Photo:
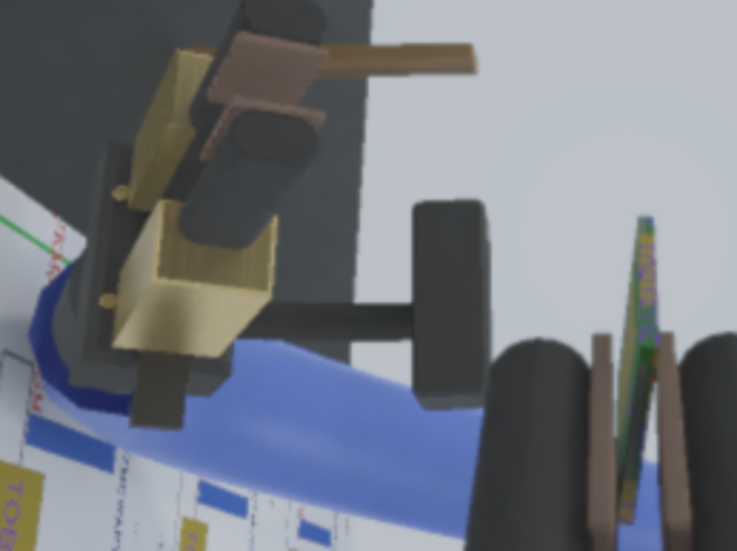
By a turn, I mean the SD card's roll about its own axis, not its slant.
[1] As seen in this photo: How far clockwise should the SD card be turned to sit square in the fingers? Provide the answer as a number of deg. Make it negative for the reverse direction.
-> -8
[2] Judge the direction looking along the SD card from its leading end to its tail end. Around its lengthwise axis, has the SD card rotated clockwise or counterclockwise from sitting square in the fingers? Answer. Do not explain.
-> counterclockwise
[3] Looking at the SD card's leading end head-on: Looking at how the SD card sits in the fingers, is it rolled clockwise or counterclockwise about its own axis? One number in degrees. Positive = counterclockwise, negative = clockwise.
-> 8
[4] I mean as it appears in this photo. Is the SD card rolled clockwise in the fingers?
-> yes
